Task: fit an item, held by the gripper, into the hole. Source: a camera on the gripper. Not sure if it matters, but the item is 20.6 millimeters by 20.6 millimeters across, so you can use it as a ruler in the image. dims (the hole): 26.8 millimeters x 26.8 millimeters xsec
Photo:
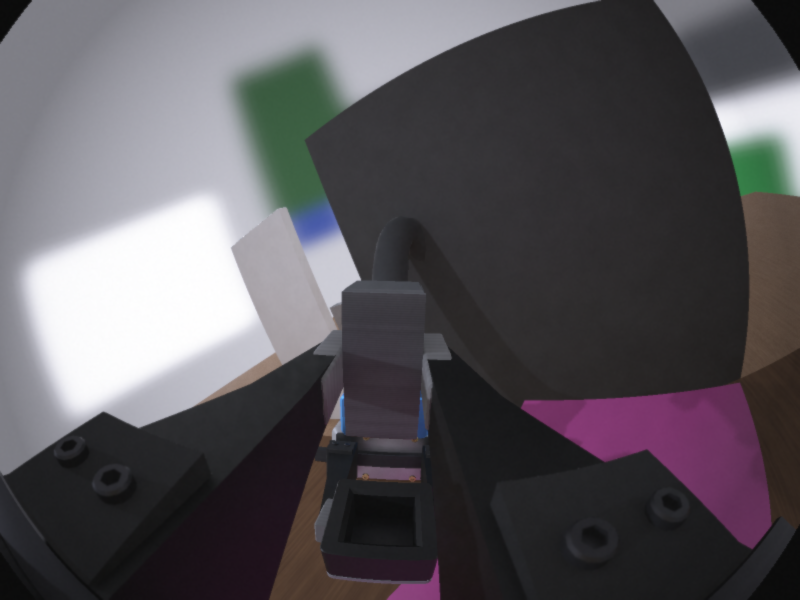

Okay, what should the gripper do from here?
It's lined up and straight, so slide it straight in.
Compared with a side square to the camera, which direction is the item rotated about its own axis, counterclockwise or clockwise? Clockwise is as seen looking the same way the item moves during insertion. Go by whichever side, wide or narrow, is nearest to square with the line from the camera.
Clockwise
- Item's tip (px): [383, 421]
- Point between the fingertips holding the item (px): [386, 349]
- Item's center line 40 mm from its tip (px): [385, 297]
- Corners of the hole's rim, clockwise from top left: [353, 490], [415, 494], [416, 542], [343, 538]
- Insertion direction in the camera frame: [-0.02, 0.99, 0.16]
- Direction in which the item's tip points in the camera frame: [-0.02, 0.99, 0.16]
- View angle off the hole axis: 38 degrees
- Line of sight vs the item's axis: 56 degrees
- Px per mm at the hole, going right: 2.5
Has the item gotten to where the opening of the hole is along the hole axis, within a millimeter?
No
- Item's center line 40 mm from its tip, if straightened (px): [385, 297]
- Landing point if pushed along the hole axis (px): [382, 512]
